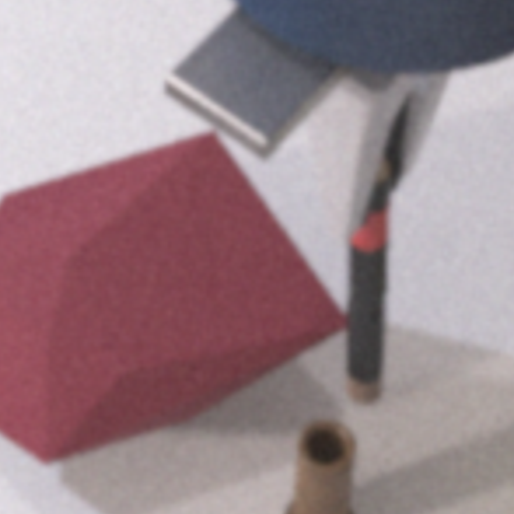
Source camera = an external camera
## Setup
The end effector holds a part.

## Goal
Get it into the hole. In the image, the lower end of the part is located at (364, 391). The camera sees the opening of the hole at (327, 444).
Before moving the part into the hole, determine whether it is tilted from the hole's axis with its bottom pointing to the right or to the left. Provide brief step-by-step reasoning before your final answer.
Bottom at (364, 391)
50 mm back along its center line: (368, 257)
If it were straight, that would be at (377, 276)
The difference has a component of 11.2 px to the left
At about 4.9 px/mm, that's 11.2 / 4.9 = 2.3 mm
Its rear end leans asin(2.3 / 50) = 3° that way, so its bottom points to the right
Final answer: Right
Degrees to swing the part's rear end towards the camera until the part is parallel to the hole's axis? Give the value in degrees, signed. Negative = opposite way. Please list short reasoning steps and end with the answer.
If it were straight, the part would be seen about 28° from end-on
It's seen about 33° from end-on
Its rear end leans 33 - 28 = 5° further from the camera, so its bottom points nearer to the camera
Final answer: 5
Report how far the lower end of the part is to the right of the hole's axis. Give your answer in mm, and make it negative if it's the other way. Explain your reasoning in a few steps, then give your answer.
Bottom at (364, 391), hole at (327, 444)
Gap along the axis ≈ 1.8 mm
Pushed straight in, it lands at (363, 394)
Its miss has a component of 31.0 px to the right
Scale that way ≈ 4.57 px/mm
Offset = 31.0 / 4.57 = 6.8 mm
Final answer: 6.8
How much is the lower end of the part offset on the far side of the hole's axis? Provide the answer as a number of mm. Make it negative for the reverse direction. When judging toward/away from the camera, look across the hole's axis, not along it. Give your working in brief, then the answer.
Bottom at (364, 391), hole at (327, 444)
Gap along the axis ≈ 1.8 mm
Pushed straight in, it lands at (363, 394)
Its miss has a component of 54.0 px further from the camera
Scale that way ≈ 4.12 px/mm
Offset = 54.0 / 4.12 = 13.1 mm
Final answer: 13.1
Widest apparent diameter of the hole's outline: 41 px
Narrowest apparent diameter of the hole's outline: 37 px
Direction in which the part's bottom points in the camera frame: [0.04, 0.68, 0.73]
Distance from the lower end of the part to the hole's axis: 14.8 mm
